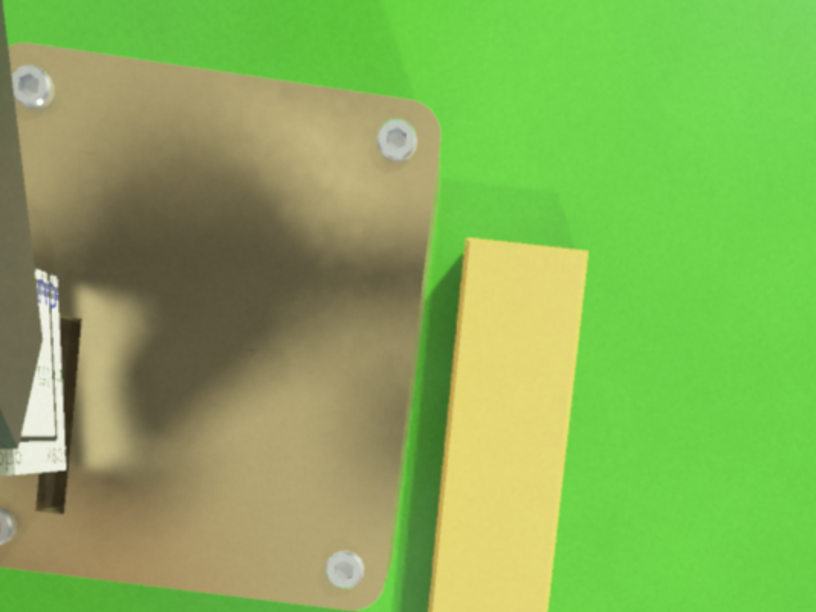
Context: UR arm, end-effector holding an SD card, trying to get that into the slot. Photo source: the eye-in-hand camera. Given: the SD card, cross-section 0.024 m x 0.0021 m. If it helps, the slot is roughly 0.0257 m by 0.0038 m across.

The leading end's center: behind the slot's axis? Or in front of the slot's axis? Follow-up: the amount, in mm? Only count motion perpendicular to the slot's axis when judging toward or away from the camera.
0.4 mm in front

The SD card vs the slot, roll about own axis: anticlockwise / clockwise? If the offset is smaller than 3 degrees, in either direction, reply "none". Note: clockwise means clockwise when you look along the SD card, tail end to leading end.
anticlockwise

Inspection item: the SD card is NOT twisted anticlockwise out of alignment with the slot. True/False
False
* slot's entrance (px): (58, 415)
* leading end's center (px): (53, 374)
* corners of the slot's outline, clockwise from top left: (52, 314), (82, 318), (64, 514), (35, 510)
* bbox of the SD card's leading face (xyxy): [40, 277, 66, 469]
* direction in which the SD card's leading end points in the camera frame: [-0.03, -0.09, 1.00]
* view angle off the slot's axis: 23 degrees
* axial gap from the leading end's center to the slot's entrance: 3.1 mm
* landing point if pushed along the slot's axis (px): (63, 376)
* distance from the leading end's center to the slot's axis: 5.2 mm
